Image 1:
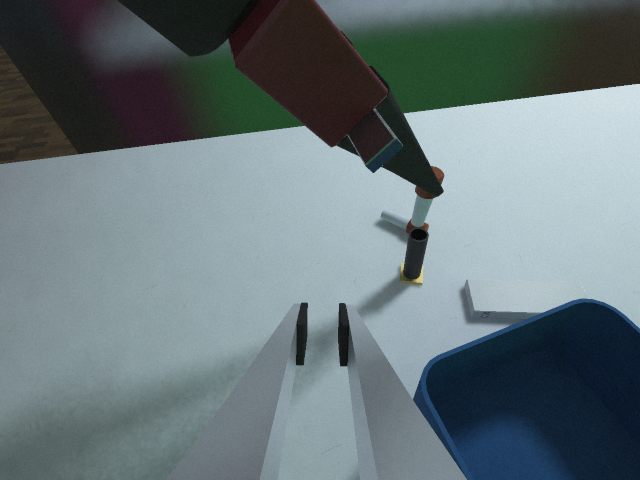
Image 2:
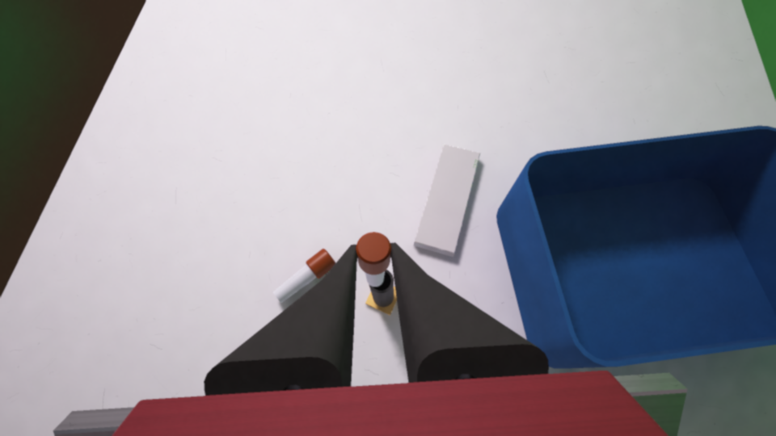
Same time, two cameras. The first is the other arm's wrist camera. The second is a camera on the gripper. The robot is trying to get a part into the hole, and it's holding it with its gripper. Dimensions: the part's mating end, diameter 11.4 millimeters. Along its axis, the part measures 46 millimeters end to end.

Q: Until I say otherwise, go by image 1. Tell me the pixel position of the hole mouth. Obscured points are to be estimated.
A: (418, 234)

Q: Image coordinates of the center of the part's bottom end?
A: (417, 222)

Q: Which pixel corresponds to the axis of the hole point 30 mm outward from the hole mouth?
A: (424, 205)

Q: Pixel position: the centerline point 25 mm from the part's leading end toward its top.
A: (424, 197)

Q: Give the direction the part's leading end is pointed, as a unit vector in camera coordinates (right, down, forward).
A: [-0.01, 0.65, 0.76]

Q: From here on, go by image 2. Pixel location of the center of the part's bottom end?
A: (375, 278)

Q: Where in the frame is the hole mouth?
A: (380, 280)

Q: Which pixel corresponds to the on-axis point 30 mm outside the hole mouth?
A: (378, 267)

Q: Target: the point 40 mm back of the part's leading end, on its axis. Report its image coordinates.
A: (373, 252)

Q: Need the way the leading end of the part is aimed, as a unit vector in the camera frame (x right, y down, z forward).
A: [-0.02, 0.45, 0.89]

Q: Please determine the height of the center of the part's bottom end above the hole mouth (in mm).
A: 11.0 mm

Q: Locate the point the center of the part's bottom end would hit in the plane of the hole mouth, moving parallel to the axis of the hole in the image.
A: (376, 282)

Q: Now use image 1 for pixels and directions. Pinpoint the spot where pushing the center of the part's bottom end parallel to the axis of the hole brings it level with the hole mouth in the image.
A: (415, 232)

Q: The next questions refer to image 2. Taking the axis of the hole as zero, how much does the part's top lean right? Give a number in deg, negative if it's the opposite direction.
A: +2.0

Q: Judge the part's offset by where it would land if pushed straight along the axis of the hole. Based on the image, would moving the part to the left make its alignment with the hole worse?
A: Yes

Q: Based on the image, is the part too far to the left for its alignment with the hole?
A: Yes

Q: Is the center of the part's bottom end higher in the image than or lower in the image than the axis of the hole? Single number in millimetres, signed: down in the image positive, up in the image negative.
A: +1.4

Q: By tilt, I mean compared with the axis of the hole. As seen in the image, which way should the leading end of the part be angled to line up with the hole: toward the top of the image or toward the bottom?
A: top

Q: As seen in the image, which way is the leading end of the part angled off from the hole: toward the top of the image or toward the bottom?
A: bottom
